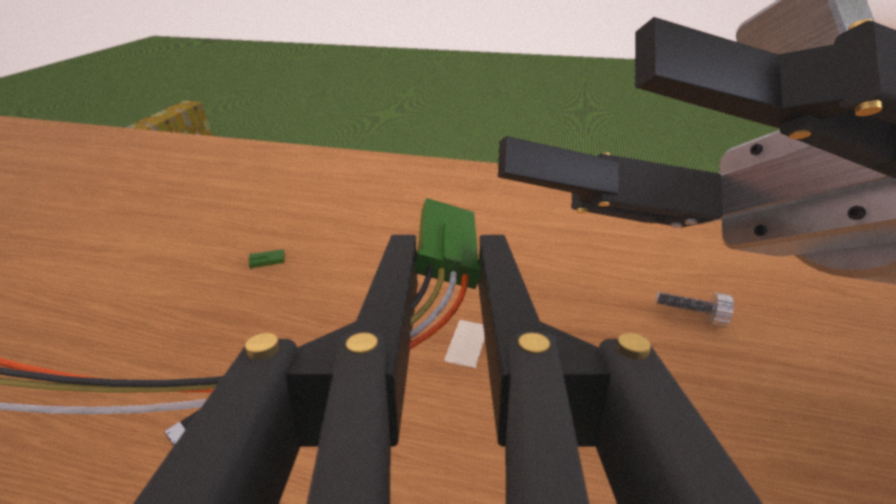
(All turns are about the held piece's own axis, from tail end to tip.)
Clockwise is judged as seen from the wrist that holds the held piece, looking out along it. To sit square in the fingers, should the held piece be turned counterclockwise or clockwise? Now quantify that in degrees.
19 degrees counterclockwise
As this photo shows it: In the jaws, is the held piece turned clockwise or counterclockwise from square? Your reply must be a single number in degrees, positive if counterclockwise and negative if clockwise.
-19
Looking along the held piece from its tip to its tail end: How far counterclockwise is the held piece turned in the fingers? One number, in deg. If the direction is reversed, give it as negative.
19
